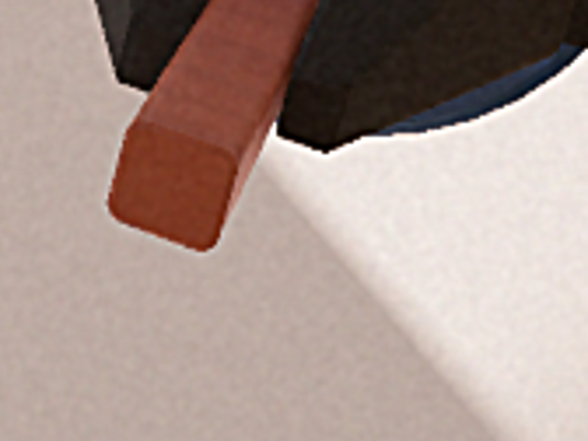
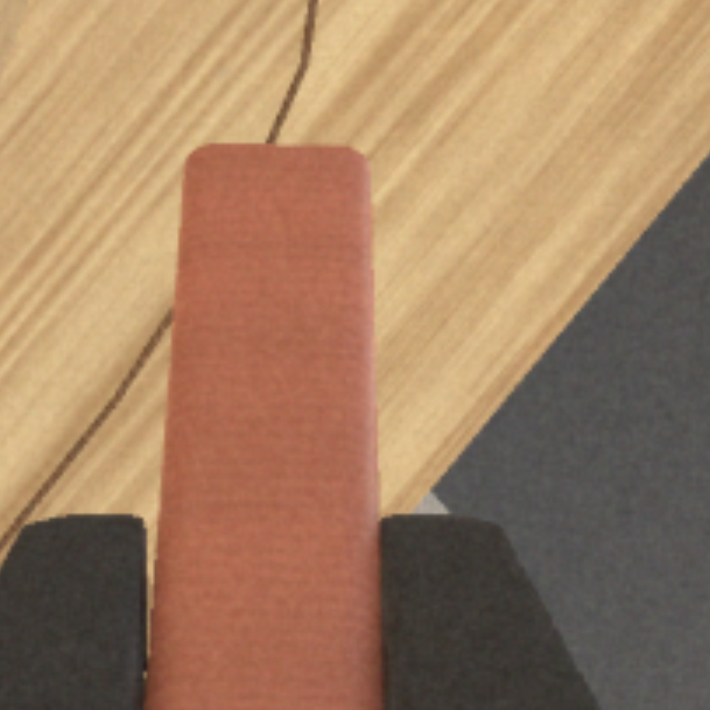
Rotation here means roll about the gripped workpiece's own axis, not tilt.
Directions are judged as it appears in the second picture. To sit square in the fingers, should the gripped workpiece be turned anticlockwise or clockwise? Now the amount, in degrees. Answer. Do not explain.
0°

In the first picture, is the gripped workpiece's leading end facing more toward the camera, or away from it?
Toward

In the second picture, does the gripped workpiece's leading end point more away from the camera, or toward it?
Away
